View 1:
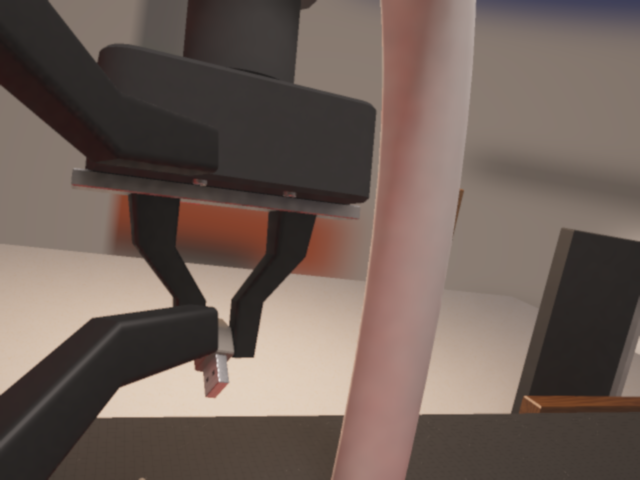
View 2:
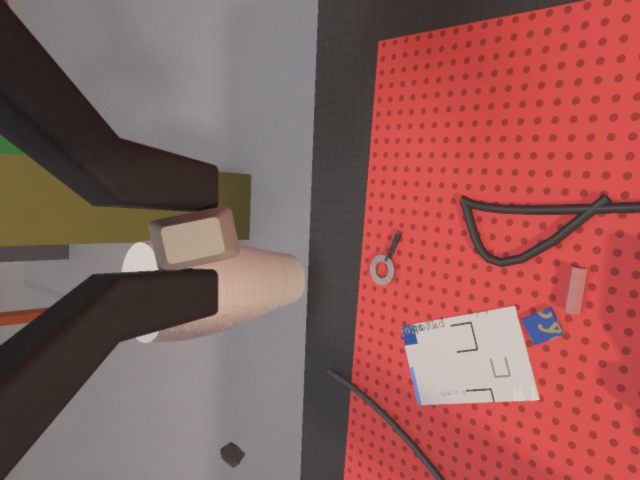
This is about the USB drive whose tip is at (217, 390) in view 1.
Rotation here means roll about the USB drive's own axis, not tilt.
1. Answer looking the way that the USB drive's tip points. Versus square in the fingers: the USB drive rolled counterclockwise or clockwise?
counterclockwise
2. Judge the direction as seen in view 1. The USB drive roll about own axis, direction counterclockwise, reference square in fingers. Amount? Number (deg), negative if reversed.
-12
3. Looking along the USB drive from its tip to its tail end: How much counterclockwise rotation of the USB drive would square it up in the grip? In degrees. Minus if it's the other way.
12
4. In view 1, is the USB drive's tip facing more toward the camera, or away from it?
toward
